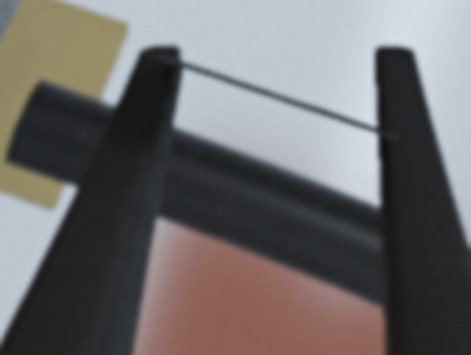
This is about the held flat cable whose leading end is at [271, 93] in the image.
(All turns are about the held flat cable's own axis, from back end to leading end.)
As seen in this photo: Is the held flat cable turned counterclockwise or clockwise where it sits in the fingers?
clockwise
